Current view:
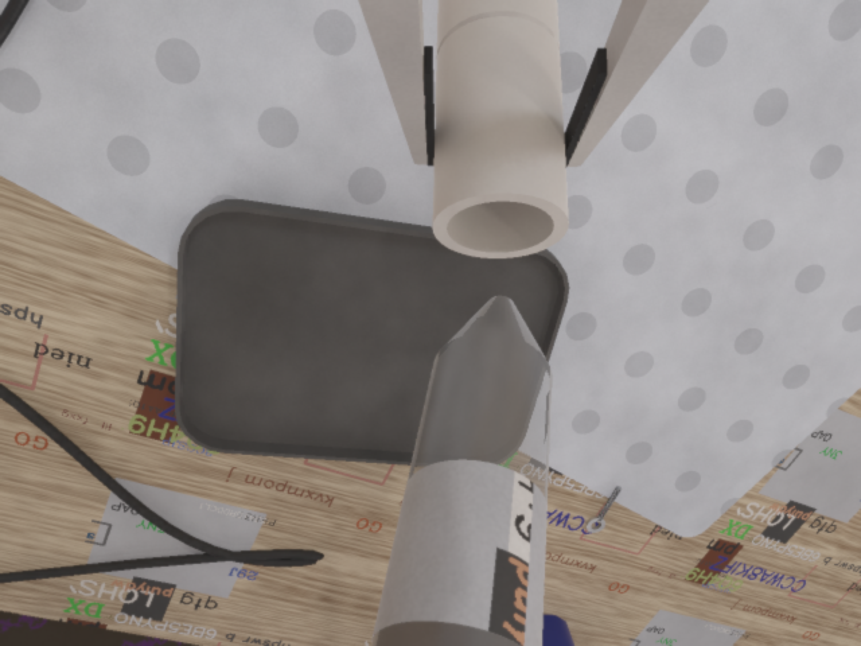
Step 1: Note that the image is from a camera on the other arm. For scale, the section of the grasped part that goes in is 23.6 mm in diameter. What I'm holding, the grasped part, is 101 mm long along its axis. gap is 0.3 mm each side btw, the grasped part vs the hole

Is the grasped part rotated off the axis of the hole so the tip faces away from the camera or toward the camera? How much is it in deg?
27.7° away

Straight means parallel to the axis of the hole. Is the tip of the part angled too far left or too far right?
Too far right

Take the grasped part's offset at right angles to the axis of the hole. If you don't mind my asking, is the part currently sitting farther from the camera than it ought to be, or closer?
farther

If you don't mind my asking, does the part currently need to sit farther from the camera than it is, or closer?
closer
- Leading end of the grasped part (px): (500,305)
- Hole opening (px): (500,228)
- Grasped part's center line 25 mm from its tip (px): (489,390)
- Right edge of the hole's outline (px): (553,227)
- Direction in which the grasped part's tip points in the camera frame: [0.16, -0.68, 0.71]
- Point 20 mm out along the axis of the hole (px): (501,311)
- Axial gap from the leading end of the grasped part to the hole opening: 18.2 mm
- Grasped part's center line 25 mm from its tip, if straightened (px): (502,417)
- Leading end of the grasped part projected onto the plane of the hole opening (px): (499,232)
